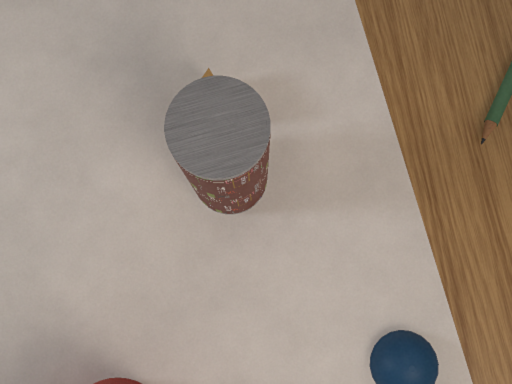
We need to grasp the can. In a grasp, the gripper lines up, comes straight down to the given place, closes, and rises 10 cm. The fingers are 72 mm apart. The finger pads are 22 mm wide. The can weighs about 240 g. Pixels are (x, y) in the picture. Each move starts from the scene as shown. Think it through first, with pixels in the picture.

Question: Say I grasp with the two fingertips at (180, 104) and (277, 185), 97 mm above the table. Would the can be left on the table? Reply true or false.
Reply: Way in: clear.
The fingers overlap it by 37 mm from their tips.
Width at the pads: 52 mm
Once gripped, the pads press on it head-on.
Weight: about 240 g
Center of mass: (225, 157), 2 mm horizontally from the middle of where it's gripped
The pads can hold that.
Answer: false

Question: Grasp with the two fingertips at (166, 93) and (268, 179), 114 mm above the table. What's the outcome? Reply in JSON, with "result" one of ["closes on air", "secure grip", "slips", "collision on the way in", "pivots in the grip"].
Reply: Way in: clear.
The fingers overlap it by 20 mm from their tips.
Width at the pads: 52 mm
Once gripped, the pads press on it head-on.
Weight: about 240 g
Center of mass: (225, 157), 1 mm horizontally from the middle of where it's gripped
The pads can hold that.
Answer: {"result": "secure grip"}
